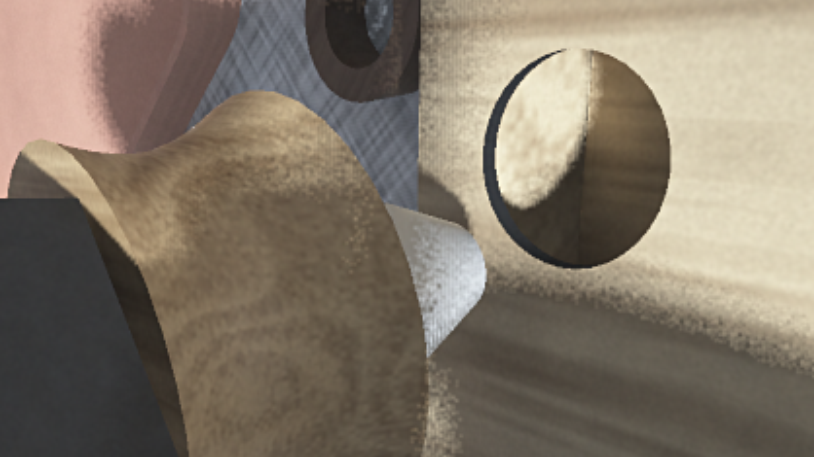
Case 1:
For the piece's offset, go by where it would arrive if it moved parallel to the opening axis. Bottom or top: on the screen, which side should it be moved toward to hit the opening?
top

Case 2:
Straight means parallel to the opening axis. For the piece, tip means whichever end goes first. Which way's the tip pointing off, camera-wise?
Toward the camera.

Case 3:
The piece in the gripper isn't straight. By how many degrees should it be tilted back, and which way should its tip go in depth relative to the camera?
5°, tip away from the camera

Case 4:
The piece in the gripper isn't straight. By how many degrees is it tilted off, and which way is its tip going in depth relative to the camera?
5°, tip toward the camera

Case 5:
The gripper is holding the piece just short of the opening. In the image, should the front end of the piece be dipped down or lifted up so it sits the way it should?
down

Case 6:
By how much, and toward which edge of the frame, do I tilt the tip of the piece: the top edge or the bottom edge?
2° toward the bottom edge

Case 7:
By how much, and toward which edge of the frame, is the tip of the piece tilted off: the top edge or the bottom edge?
2° toward the top edge

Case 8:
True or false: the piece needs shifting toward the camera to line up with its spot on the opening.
True

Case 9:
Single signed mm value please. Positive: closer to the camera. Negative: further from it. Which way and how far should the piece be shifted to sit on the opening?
10.9

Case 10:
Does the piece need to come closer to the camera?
Yes.
